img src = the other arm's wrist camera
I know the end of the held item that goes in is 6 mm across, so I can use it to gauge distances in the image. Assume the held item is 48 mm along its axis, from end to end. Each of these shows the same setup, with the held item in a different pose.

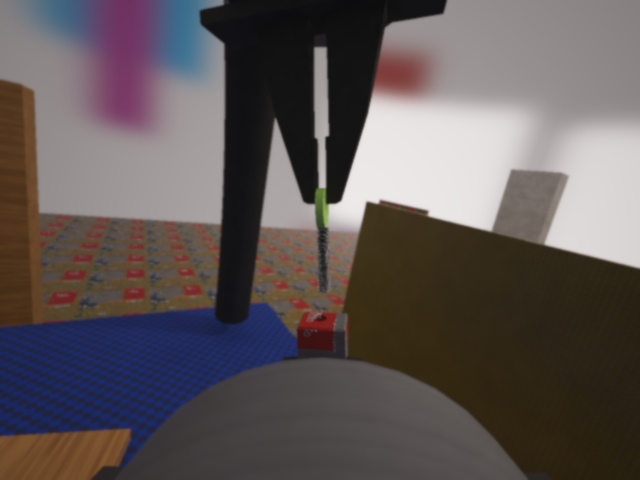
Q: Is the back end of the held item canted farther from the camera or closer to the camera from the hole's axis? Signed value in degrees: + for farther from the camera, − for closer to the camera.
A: 0.0
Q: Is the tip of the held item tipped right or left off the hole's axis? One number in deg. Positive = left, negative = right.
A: 0.0
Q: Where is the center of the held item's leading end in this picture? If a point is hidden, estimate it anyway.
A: (323, 290)
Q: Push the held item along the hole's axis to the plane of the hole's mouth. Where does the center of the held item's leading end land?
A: (324, 317)

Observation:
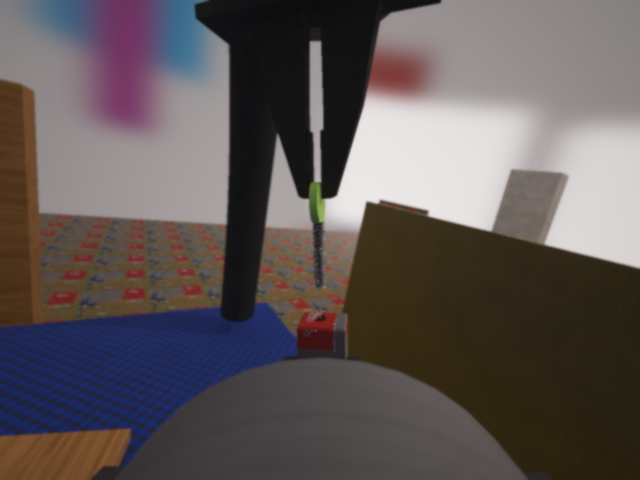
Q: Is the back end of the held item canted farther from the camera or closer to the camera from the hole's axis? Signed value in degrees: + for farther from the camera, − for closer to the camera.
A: 0.0
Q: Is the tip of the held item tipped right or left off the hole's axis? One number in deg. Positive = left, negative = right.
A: 0.0
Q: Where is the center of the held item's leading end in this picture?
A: (319, 286)
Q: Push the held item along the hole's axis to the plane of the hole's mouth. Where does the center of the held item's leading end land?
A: (320, 318)

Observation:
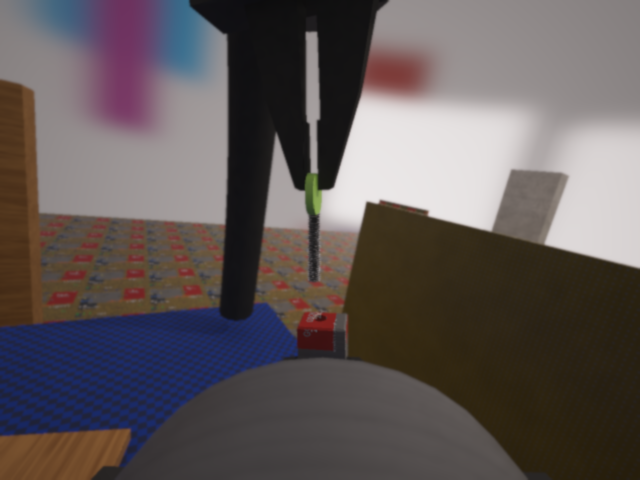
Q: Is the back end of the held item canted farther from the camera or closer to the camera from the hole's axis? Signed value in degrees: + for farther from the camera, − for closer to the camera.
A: 1.0
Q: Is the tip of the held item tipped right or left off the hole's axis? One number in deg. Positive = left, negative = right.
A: 1.4
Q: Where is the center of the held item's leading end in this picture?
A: (313, 280)
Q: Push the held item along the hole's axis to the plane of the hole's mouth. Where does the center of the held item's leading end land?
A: (314, 320)

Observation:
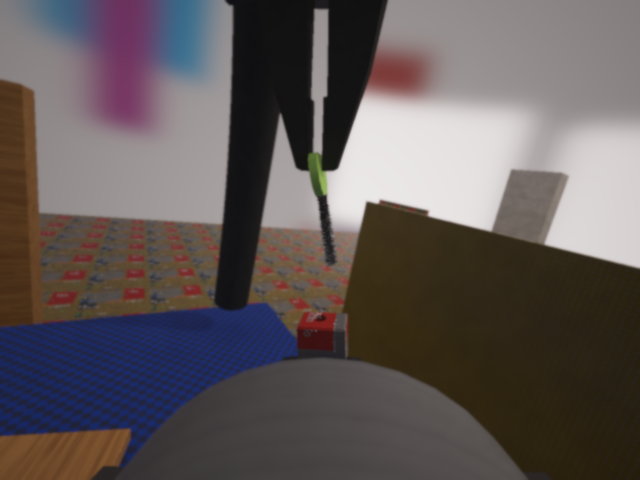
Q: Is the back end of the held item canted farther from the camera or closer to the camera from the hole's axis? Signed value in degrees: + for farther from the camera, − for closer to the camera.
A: 2.2
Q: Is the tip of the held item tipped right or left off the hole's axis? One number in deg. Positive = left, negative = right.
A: -7.6
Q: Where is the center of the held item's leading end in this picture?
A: (331, 264)
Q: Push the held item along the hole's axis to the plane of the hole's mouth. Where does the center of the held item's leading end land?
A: (332, 323)

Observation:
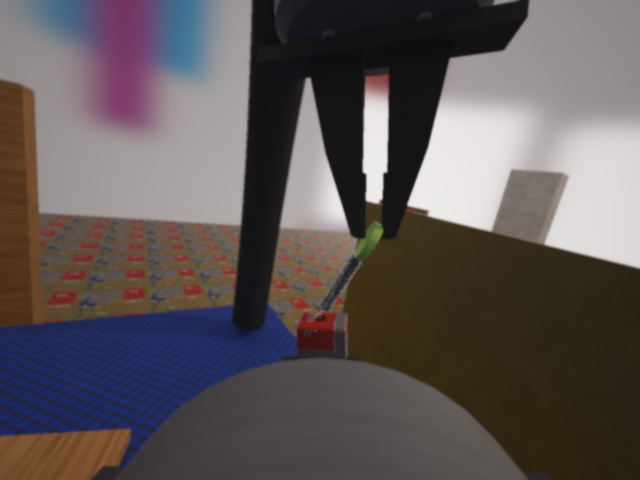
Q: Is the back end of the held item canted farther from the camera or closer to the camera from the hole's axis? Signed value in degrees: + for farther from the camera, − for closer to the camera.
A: -7.1
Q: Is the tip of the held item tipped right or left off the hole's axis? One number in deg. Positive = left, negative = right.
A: 31.1
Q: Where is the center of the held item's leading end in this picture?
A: (324, 307)
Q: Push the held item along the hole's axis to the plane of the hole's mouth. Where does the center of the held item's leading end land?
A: (324, 315)

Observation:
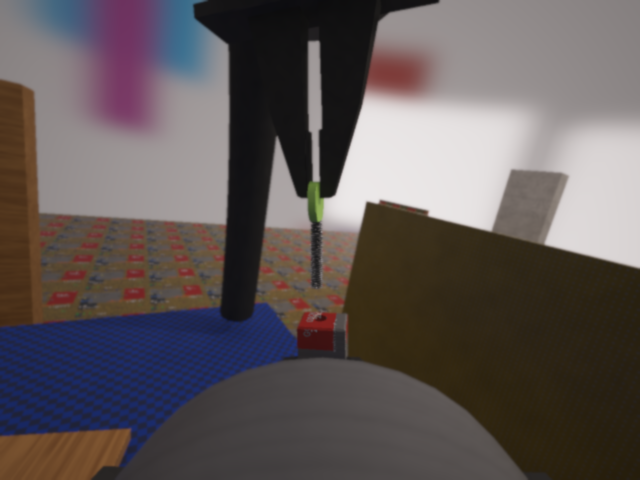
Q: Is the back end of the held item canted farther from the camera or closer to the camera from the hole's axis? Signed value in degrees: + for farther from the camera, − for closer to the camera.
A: 2.7
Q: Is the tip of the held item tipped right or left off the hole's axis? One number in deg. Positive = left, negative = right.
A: 1.0
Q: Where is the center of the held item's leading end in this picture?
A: (316, 287)
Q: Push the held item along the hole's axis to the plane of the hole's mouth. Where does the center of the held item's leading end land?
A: (317, 319)

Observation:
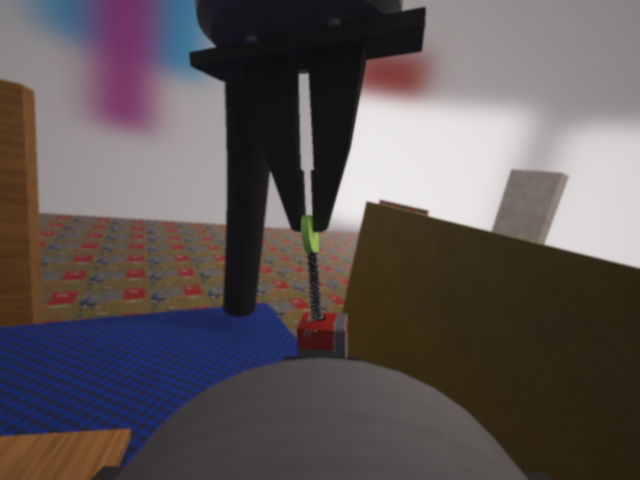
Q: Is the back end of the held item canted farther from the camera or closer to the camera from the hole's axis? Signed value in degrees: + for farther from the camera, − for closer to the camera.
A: 16.1
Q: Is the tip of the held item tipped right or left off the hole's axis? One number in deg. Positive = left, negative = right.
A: -3.4
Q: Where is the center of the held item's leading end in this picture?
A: (316, 318)
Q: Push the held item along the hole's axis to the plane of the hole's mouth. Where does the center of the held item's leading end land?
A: (317, 322)
